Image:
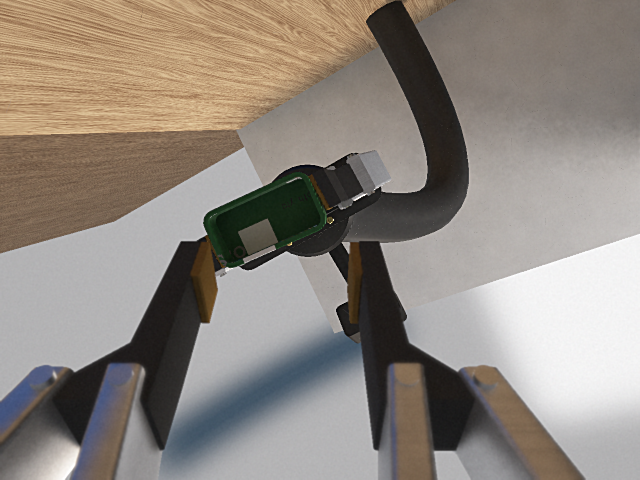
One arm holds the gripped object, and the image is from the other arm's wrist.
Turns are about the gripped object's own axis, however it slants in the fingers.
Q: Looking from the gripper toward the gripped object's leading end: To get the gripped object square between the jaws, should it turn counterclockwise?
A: No
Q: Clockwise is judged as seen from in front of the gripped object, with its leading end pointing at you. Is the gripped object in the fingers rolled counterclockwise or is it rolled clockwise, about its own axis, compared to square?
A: Clockwise
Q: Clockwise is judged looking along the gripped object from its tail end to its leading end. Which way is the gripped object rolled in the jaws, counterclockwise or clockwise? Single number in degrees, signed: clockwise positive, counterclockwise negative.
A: -5
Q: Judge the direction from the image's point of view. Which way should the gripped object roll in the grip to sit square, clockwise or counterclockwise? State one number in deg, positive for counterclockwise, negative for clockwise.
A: 5
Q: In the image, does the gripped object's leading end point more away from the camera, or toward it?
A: Toward
